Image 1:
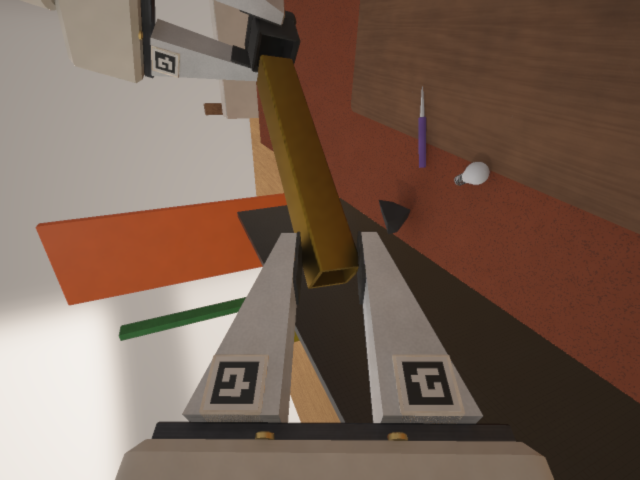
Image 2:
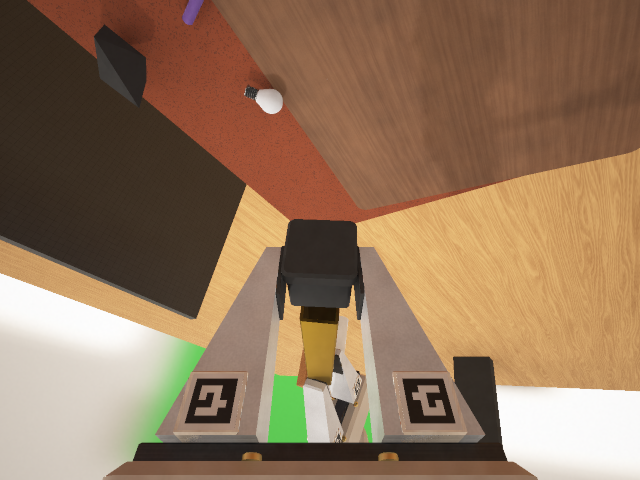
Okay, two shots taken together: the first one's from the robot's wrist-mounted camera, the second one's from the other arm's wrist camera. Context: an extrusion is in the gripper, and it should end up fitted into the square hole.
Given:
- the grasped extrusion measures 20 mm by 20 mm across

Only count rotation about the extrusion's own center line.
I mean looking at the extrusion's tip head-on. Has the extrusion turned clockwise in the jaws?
no
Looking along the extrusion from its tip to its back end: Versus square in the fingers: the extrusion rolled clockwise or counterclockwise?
counterclockwise
